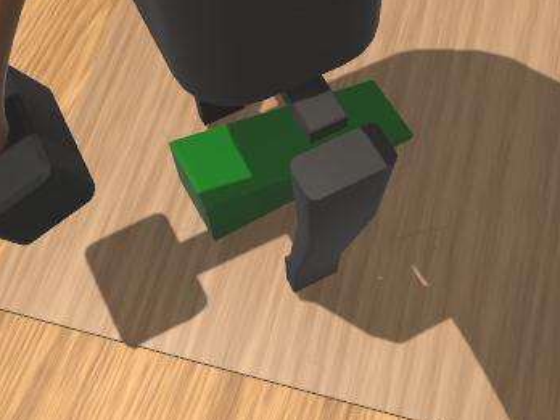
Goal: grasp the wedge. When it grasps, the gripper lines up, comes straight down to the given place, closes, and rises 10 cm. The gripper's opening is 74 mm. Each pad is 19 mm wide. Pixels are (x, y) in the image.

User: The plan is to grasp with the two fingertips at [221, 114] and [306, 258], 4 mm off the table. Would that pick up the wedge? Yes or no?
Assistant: Yes
